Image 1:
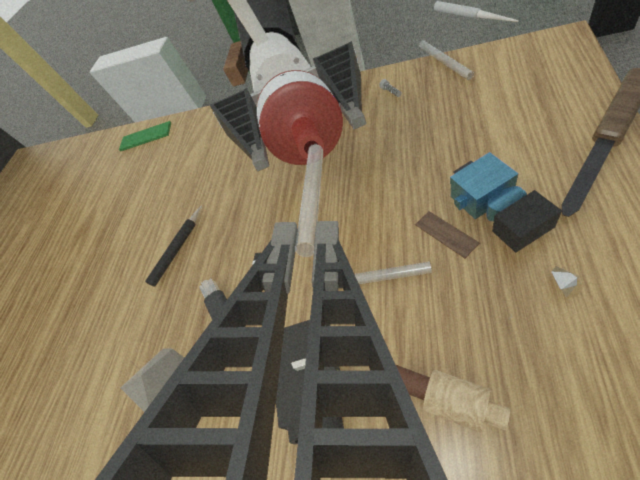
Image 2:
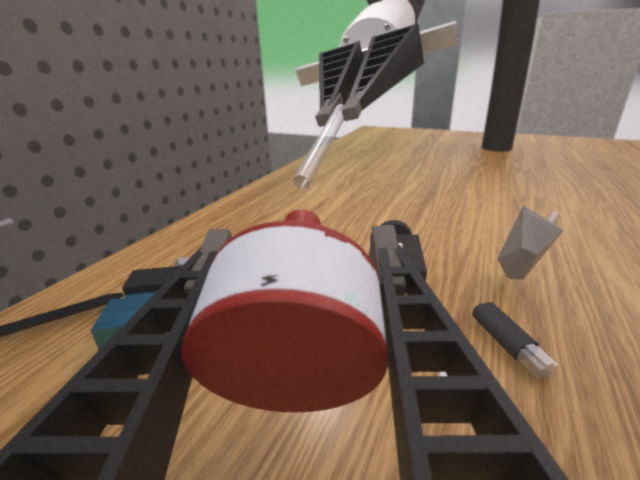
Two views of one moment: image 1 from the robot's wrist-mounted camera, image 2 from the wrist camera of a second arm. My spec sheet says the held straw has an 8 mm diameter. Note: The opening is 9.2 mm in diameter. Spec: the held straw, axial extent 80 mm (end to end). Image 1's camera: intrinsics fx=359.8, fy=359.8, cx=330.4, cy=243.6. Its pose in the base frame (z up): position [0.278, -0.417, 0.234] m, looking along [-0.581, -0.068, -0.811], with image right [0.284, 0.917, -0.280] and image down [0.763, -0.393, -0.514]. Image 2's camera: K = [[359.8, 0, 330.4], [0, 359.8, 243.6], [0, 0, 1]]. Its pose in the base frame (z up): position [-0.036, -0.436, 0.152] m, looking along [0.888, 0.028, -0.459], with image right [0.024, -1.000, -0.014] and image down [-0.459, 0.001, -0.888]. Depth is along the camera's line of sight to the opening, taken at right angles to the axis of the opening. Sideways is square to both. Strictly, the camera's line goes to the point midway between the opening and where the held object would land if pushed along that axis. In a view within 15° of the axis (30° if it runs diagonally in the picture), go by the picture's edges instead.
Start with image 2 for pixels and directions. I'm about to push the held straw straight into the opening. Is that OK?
Not yet. Swing the held straw's back end 13° to the left and 5° away from the viewer, pivoting on its tip. Shift the held straw 2.9 mm to the right and 7.0 mm away from the viewer. Then push it straight in.
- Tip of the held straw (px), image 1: [316, 151]
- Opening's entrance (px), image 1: [311, 147]
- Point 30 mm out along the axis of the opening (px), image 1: [321, 170]
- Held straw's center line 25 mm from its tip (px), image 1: [313, 175]
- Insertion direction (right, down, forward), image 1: [-0.22, -0.62, 0.76]
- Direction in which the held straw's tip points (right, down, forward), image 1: [0.02, -0.67, 0.74]
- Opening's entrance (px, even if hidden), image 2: [302, 224]
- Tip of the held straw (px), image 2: [301, 182]
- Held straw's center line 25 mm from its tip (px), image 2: [316, 155]
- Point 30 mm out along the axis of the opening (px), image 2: [306, 186]
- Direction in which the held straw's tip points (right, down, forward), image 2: [-0.25, 0.67, -0.70]
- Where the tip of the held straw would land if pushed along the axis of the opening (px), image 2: [297, 210]
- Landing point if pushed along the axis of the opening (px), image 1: [309, 135]
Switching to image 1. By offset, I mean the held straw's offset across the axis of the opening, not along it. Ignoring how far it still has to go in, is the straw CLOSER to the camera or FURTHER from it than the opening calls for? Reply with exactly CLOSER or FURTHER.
CLOSER
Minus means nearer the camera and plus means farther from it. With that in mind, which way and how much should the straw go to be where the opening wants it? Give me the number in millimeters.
+7.4 mm
